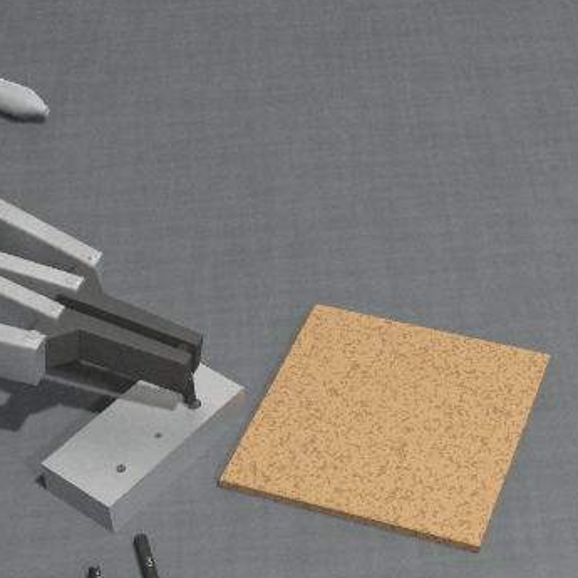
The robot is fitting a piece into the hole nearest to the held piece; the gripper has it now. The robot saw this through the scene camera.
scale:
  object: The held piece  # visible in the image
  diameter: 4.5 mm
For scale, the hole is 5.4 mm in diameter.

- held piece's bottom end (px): (189, 400)
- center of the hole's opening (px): (194, 404)
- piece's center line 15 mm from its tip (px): (185, 371)
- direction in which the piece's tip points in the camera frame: [0.03, 0.77, 0.64]
